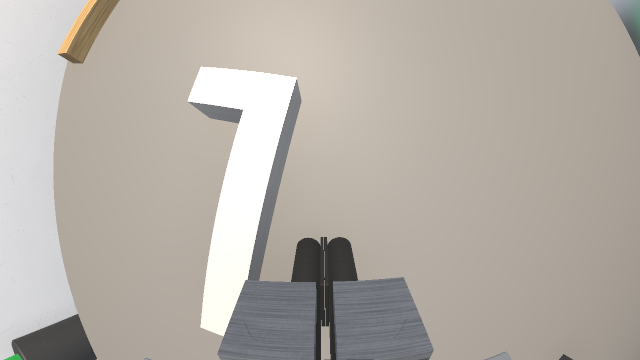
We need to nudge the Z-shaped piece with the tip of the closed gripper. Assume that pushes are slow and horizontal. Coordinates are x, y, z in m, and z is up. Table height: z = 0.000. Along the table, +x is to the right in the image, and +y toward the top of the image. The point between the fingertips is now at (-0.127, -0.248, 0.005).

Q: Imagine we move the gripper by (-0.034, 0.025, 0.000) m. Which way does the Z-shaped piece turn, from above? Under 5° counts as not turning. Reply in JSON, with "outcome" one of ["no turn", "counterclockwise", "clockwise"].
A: {"outcome": "no turn"}
